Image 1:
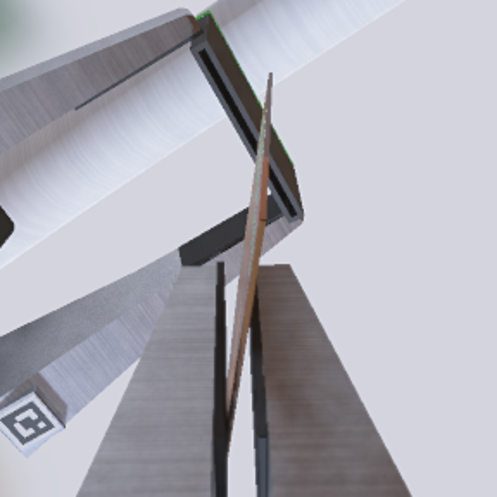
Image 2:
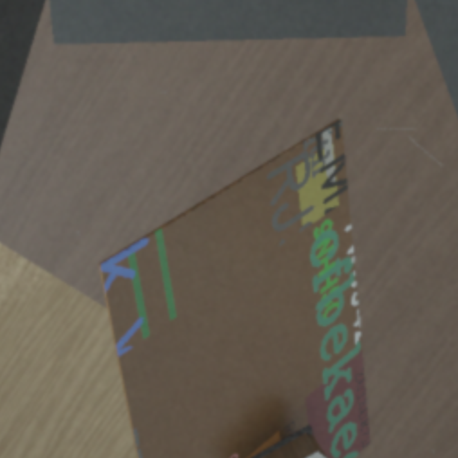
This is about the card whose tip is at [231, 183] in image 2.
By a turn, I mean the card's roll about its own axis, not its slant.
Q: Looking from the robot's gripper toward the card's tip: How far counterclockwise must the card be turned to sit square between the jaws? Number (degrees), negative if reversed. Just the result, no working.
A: +8.6

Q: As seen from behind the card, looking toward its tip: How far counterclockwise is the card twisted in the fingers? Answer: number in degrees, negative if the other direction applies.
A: -8.6
